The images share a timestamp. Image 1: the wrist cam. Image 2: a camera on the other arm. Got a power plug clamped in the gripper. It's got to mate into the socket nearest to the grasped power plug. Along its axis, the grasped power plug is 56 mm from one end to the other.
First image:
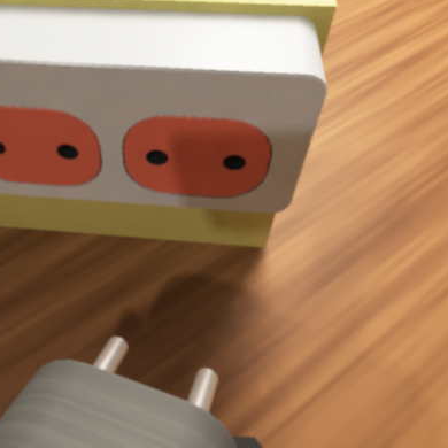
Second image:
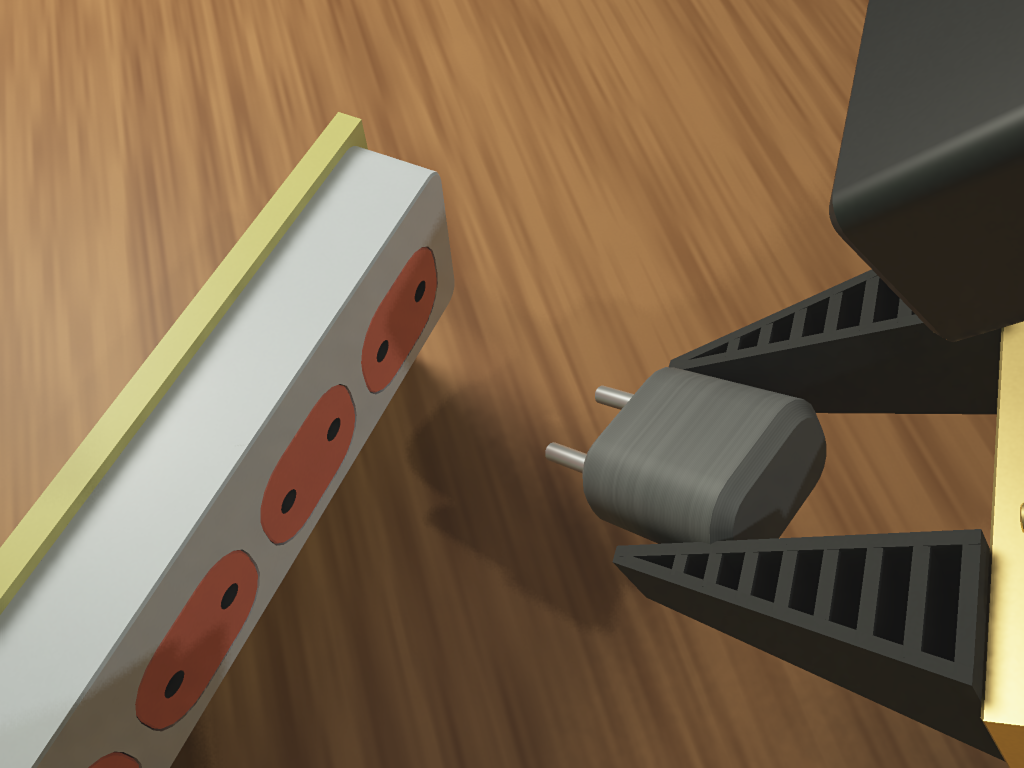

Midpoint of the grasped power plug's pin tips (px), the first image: (162, 359)
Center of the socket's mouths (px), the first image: (195, 160)
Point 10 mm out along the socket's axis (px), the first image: (193, 191)
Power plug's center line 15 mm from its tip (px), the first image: (137, 412)
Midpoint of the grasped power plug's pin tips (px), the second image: (575, 421)
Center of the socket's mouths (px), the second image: (401, 320)
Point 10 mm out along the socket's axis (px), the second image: (439, 334)
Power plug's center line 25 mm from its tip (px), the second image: (658, 449)
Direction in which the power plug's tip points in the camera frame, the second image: [-0.66, -0.21, 0.72]
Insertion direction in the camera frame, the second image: [-0.91, -0.34, 0.23]
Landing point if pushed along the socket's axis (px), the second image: (398, 355)
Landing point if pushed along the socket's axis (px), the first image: (177, 182)
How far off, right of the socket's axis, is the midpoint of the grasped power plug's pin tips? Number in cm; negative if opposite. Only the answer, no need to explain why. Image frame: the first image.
-0.4
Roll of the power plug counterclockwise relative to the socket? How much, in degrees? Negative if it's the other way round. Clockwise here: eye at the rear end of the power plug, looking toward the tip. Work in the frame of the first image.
-3
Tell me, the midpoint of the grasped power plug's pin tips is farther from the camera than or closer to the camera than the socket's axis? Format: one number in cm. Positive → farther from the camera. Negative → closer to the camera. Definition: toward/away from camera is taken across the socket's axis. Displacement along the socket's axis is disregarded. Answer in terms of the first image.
0.9
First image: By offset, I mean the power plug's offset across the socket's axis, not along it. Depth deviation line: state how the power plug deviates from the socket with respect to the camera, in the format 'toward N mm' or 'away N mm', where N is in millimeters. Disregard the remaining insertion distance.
away 9 mm
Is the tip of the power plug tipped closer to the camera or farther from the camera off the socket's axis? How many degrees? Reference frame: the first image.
30° farther
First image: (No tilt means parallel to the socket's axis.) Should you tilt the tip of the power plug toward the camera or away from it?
toward
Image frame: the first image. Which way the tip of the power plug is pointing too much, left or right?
It points too much to the right.
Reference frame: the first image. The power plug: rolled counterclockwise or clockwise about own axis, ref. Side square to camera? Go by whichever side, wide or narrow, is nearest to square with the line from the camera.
Counterclockwise
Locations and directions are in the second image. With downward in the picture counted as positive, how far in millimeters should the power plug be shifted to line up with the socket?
-8 mm
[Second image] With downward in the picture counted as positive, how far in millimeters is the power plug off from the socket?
+8 mm
